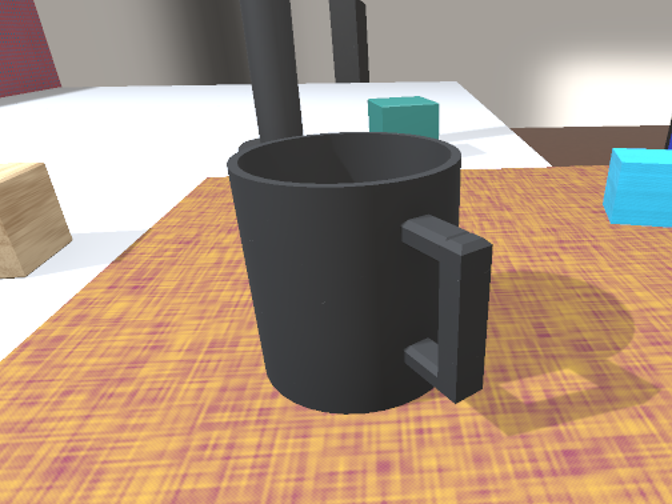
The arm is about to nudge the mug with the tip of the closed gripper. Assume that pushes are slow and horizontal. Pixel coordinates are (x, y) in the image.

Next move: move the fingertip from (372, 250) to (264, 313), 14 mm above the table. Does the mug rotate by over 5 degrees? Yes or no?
Yes
